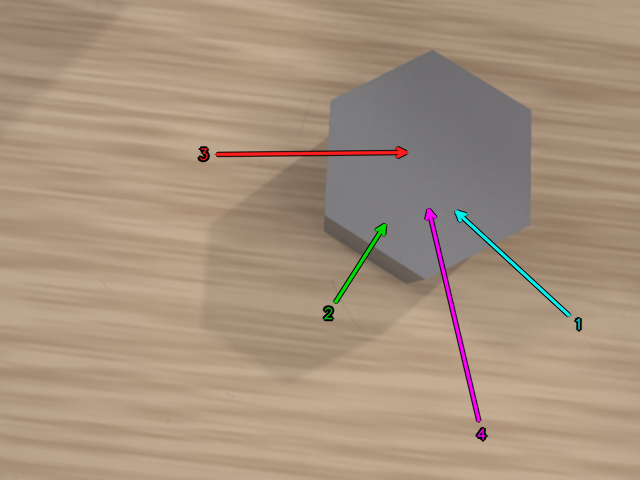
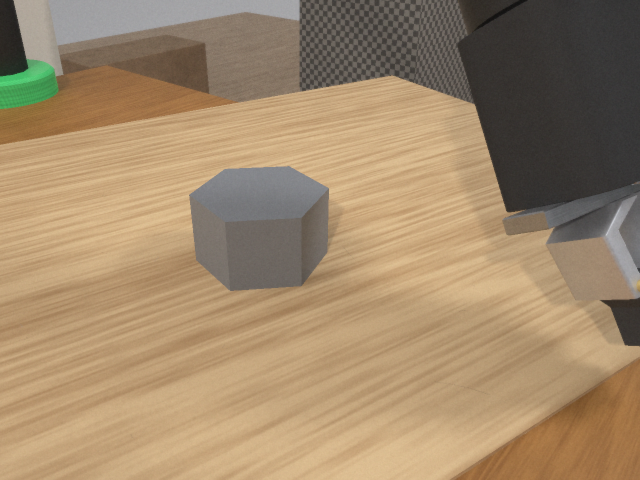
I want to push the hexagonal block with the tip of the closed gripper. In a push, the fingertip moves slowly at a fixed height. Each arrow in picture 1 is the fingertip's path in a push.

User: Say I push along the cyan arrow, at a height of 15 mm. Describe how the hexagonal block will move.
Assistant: It slides along with almost no turn.
